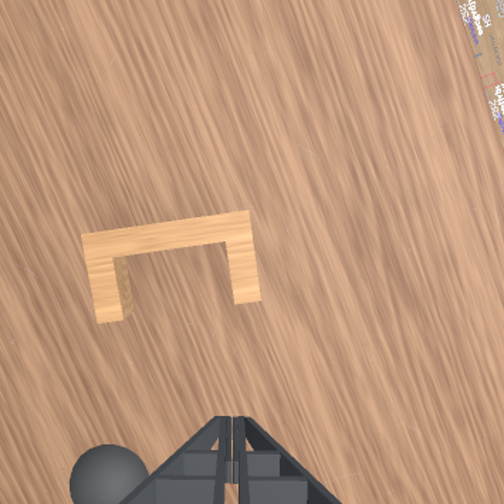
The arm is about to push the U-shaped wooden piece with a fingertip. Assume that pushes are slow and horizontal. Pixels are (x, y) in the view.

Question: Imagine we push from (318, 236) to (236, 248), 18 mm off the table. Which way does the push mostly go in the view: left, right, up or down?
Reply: left

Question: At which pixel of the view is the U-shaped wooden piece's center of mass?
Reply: (173, 253)

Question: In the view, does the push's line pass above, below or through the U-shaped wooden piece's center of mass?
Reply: Through it

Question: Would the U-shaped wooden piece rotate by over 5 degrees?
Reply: No.
